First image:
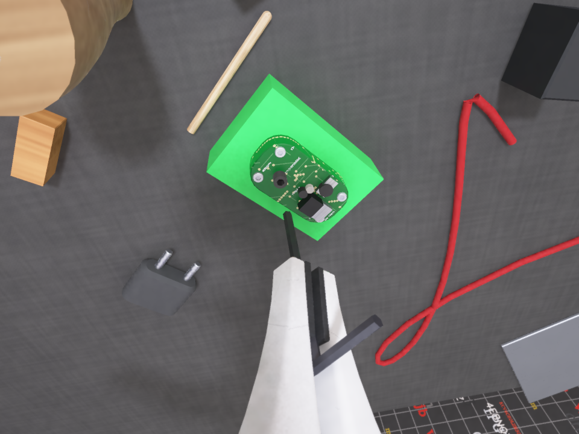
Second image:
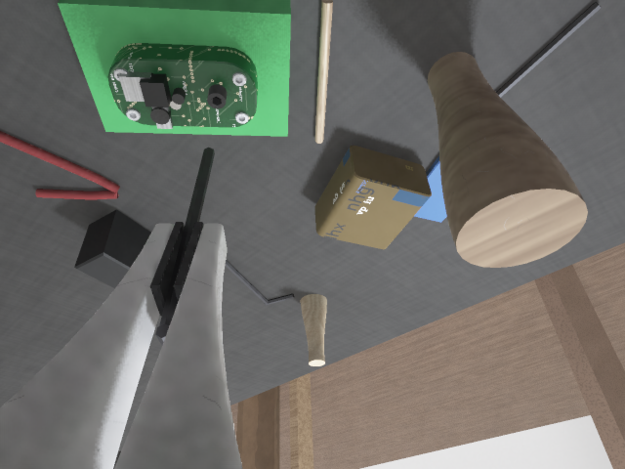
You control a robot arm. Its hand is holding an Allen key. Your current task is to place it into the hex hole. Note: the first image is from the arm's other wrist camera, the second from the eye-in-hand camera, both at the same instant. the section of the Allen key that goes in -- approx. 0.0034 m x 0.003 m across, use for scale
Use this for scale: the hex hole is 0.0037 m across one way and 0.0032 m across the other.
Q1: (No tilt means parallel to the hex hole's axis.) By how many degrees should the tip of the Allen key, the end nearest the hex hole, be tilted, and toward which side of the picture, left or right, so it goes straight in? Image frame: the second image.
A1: 3° to the left

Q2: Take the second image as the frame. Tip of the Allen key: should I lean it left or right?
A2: Left.

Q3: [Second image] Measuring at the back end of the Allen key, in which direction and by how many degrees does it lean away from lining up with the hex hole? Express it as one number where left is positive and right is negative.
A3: +3°

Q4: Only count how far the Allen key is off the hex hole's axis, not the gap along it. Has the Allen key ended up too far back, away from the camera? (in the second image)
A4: Yes

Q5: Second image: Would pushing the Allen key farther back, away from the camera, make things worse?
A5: Yes

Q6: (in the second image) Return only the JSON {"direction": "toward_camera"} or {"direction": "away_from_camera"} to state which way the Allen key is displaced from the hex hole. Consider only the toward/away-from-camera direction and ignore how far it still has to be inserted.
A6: {"direction": "away_from_camera"}
